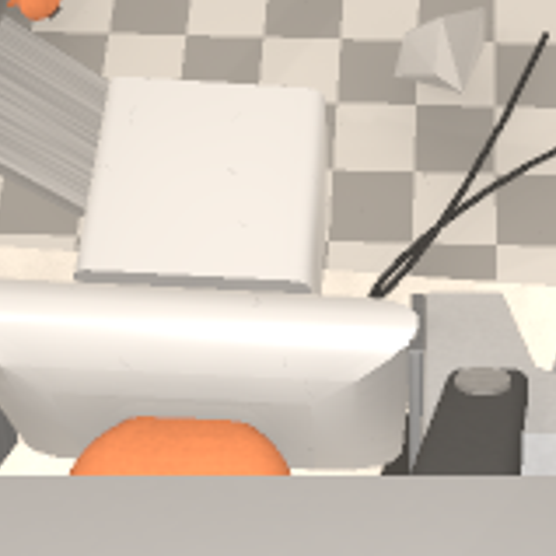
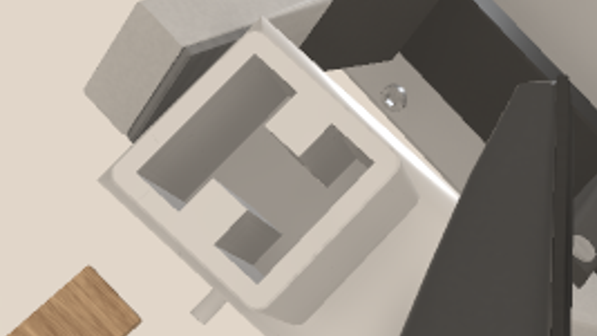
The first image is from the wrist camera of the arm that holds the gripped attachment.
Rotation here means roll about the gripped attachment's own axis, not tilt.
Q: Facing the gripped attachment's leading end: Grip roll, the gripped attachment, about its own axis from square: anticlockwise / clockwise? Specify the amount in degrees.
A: anticlockwise, 4 deg

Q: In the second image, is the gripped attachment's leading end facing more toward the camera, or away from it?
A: toward

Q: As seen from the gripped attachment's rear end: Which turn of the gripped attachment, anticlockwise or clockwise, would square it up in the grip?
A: anticlockwise
